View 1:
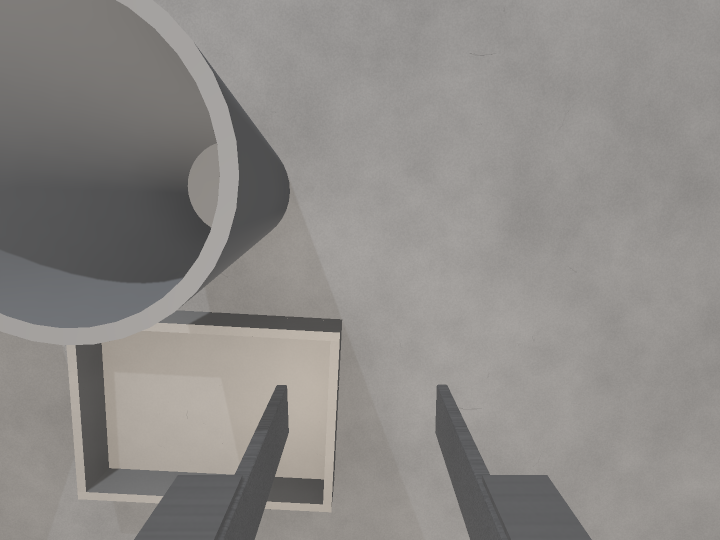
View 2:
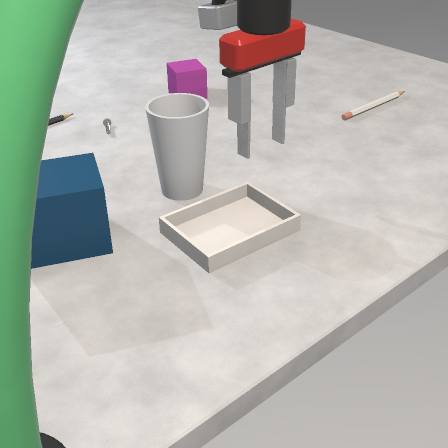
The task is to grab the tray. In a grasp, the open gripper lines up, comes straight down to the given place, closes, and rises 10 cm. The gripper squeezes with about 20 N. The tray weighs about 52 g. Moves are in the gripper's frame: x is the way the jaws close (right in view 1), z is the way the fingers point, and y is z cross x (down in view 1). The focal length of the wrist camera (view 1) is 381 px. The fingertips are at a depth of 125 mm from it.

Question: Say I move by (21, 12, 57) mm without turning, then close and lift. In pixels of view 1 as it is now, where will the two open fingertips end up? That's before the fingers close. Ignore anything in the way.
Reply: (355, 369) and (455, 369)

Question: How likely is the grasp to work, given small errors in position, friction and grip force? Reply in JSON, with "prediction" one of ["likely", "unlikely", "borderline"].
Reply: {"prediction": "unlikely"}

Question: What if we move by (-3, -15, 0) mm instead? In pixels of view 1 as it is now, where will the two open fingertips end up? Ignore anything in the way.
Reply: (277, 364) and (427, 364)

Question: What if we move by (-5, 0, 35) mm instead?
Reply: (291, 364) and (406, 364)

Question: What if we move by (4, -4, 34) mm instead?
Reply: (312, 357) and (428, 357)

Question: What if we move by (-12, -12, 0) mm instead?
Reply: (250, 372) and (399, 372)
